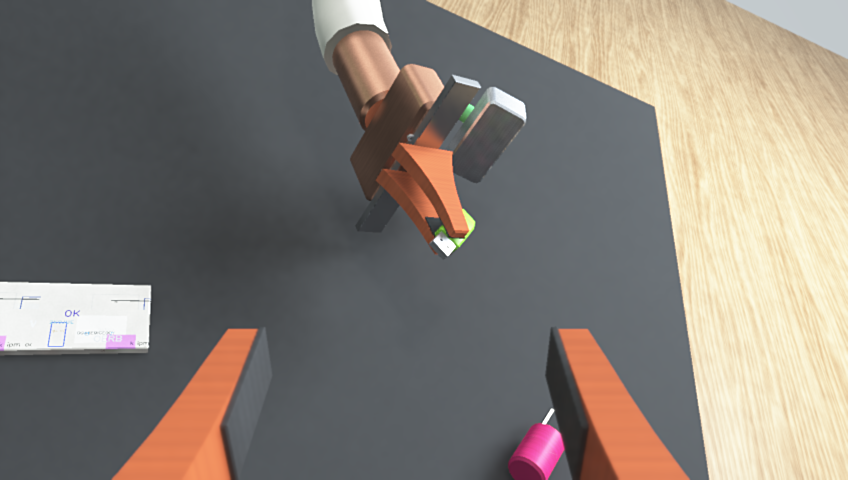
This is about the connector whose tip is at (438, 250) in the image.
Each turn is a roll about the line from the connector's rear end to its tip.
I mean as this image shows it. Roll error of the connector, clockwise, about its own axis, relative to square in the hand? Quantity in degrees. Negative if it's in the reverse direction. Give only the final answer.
10
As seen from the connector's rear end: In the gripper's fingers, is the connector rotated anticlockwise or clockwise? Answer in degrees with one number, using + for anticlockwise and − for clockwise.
10
